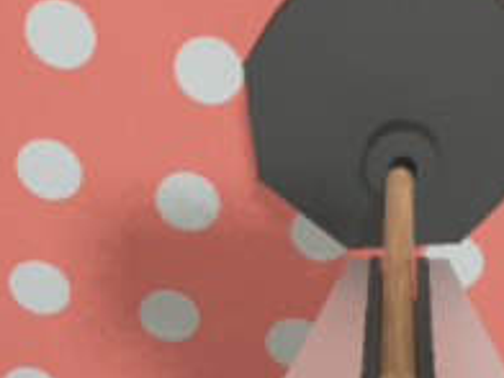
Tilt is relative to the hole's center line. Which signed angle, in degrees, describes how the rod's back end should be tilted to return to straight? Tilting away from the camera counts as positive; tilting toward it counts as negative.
-3°
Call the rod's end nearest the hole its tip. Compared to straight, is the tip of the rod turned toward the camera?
Yes
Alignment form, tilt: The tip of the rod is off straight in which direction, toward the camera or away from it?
The tip is off straight by 3° toward the camera.
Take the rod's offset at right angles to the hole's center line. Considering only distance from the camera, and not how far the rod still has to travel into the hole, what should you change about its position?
Move it closer to the camera
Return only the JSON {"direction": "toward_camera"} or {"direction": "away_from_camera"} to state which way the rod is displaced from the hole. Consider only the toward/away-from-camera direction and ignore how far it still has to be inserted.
{"direction": "away_from_camera"}
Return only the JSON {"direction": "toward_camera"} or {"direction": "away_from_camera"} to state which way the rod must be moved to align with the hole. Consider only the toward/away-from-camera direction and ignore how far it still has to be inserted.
{"direction": "toward_camera"}
